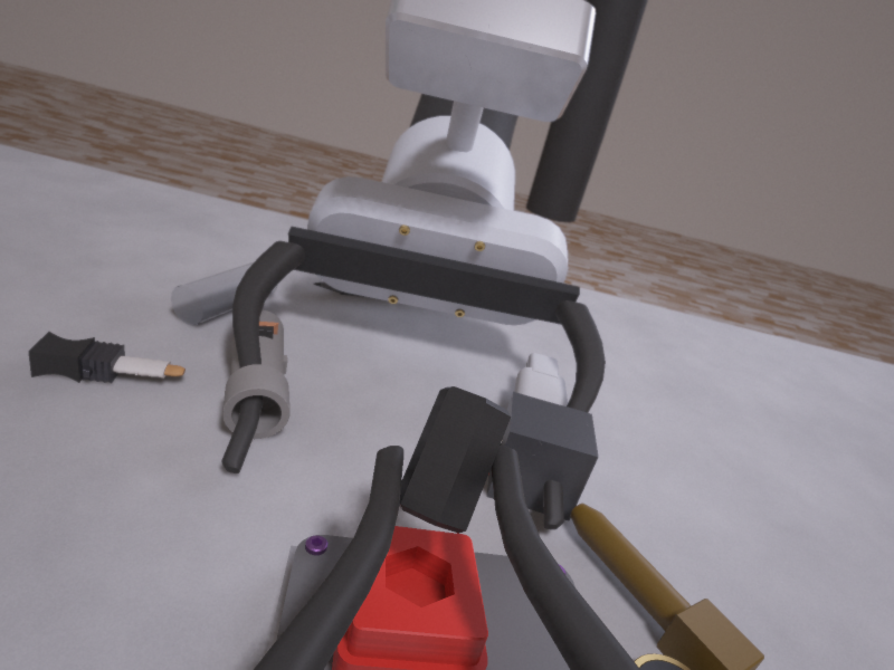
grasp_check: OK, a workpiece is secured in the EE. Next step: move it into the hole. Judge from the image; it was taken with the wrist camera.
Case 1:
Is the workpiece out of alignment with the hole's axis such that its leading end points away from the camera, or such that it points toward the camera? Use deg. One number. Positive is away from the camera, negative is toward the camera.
-33

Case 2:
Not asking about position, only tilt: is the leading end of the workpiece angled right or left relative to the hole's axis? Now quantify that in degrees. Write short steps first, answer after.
Leading end at [427, 518]
30 mm back along its center line: [475, 400]
If it were straight, that would be at [457, 408]
The difference has a component of 16.1 px right
At about 4.36 px/mm, that's 16.1 / 4.36 = 3.7 mm
Its tail end leans asin(3.7 / 30) = 7° that way, so its leading end points left
Answer: 7° left
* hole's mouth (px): [419, 574]
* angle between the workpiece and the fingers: 128°
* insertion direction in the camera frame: [-0.22, 0.91, 0.36]
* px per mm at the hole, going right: 4.1
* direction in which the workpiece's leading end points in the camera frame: [-0.39, 0.90, -0.20]
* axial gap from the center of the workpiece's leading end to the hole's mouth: 17.3 mm
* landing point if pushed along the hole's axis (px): [412, 574]
